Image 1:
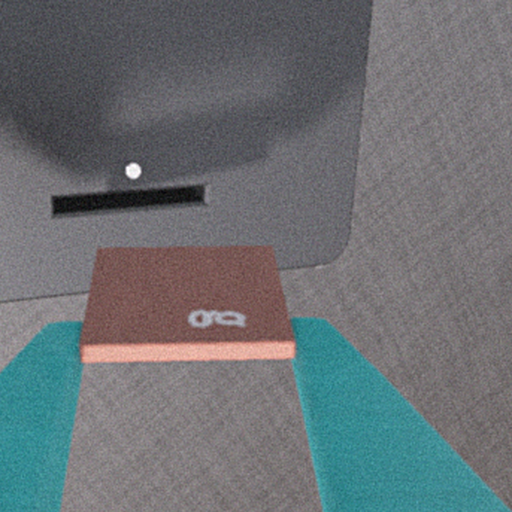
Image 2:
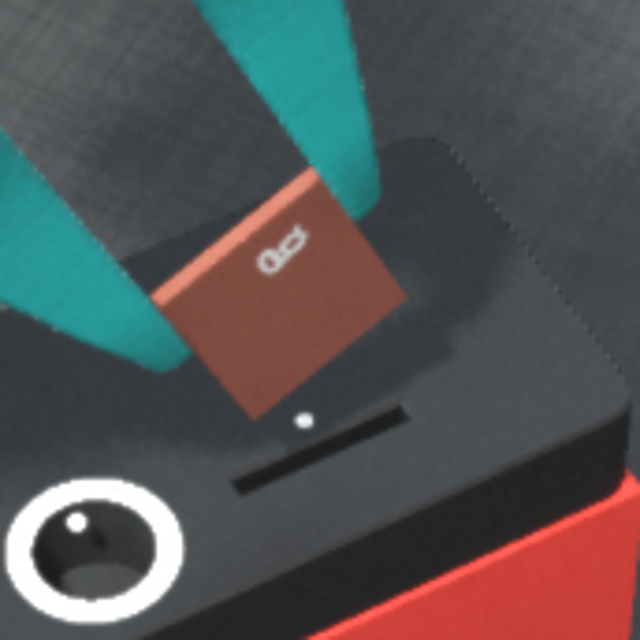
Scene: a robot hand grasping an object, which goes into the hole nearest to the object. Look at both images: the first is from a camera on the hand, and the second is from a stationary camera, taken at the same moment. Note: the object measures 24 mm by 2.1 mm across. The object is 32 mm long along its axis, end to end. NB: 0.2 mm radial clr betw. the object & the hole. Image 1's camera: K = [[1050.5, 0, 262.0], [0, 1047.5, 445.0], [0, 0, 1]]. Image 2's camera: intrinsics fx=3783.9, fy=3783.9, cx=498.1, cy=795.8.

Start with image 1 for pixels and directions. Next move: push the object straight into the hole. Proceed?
No. Swing the object's back end 22 degrees right, pivoting on its leading end. Twist it 3 degrees clockwise, as seen from its back end. Shift the object 2 mm up in the image. Then slide it straight in.
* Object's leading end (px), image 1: (185, 253)
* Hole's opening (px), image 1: (133, 200)
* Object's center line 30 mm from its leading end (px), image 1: (187, 345)
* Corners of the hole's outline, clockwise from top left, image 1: (54, 198), (206, 186), (206, 202), (55, 215)
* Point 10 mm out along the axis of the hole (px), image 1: (157, 219)
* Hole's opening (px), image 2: (322, 447)
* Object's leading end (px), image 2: (326, 354)
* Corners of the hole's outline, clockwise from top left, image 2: (232, 478), (400, 402), (410, 416), (242, 492)
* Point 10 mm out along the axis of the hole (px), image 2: (321, 398)
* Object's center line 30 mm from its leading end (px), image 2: (239, 244)
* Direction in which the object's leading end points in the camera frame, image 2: [0.29, 0.31, 0.90]
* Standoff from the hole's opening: 21 mm
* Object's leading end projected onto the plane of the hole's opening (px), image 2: (328, 455)
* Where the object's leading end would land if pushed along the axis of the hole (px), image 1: (133, 210)
